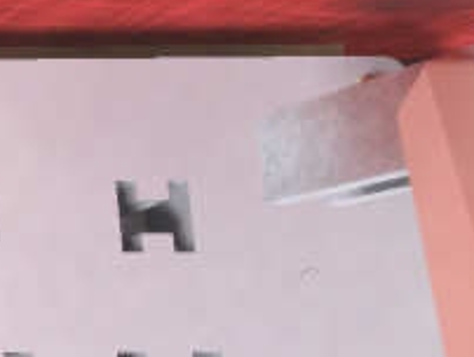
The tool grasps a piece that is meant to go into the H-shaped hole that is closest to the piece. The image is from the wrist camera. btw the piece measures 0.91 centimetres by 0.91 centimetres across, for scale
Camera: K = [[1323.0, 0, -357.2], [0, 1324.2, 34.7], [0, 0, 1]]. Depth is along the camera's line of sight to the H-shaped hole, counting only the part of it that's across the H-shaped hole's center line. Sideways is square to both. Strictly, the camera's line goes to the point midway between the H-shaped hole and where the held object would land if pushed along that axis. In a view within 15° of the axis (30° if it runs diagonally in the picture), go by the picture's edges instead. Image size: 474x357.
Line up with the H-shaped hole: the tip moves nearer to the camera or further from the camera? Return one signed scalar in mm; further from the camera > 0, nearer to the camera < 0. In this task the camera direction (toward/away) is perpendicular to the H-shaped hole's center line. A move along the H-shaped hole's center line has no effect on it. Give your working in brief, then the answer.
Tip at (298, 162), H-shaped hole at (155, 216)
Gap along the axis ≈ 32.2 mm
Pushed straight in, it lands at (189, 205)
Its miss has a component of 35.7 px further from the camera
Scale that way ≈ 7.52 px/mm
Offset = 35.7 / 7.52 = 4.7 mm
Answer: -4.7
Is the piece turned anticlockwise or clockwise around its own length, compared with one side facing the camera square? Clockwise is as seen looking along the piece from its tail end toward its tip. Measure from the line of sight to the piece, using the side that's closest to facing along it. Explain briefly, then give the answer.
Across its tip, its midline runs from (292, 120) to (304, 204)
Square to the camera, that would run from (283, 121) to (314, 203)
So it's rolled about 15° clockwise
Answer: Clockwise
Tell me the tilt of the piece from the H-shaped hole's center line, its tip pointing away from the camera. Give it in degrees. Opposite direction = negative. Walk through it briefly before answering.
If it were straight, the piece would be seen about 26° from end-on
It's seen about 39° from end-on
Its tail end leans 39 - 26 = 13° further from the camera, so its tip points nearer to the camera
Answer: -13
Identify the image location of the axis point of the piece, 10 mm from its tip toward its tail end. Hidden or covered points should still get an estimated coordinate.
(365, 143)
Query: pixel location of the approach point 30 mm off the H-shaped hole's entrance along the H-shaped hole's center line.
(248, 178)
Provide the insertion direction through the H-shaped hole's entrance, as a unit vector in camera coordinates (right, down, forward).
[0.04, 0.27, 0.96]
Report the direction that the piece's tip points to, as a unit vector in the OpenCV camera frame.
[-0.20, 0.27, 0.94]
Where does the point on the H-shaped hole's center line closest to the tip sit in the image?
(256, 175)
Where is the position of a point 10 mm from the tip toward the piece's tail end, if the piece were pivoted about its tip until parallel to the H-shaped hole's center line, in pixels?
(342, 144)
